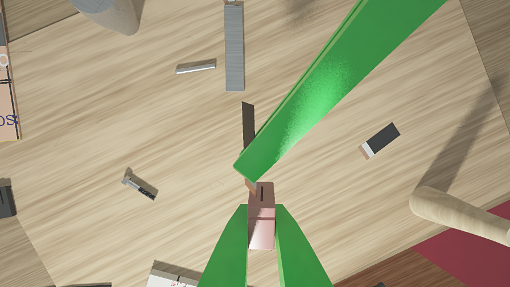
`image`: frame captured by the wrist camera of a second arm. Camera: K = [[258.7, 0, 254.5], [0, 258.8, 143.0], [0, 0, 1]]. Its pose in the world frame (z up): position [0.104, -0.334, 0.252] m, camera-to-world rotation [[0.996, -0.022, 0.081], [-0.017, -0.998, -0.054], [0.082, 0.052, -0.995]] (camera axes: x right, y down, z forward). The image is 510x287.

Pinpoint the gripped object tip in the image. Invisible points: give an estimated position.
(250, 190)

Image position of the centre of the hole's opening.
(261, 193)

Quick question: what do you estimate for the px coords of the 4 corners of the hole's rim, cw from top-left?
(260, 185), (263, 185), (262, 201), (260, 201)

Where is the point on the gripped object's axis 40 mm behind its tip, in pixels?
(247, 111)

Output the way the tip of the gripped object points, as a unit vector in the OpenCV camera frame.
[0.02, 0.96, 0.28]

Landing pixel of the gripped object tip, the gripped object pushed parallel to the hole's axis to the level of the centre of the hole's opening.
(250, 193)

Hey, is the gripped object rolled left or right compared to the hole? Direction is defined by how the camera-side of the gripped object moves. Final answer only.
right

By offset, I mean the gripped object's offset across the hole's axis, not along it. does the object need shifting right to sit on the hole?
yes

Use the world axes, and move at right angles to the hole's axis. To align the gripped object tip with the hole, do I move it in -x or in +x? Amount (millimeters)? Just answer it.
+x, 6 mm

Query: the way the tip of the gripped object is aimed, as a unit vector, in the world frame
[0.03, -0.97, -0.23]

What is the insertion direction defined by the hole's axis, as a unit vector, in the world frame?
[0.00, -0.98, -0.22]

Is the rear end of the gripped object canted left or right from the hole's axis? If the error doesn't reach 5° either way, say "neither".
neither

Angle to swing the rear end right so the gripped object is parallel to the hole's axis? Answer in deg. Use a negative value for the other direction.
1

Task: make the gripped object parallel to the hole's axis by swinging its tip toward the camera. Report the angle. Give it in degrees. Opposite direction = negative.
0

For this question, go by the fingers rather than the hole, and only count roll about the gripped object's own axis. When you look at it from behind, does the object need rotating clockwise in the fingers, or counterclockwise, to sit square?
clockwise

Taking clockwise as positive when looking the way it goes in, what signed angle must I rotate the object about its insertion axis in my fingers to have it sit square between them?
29°
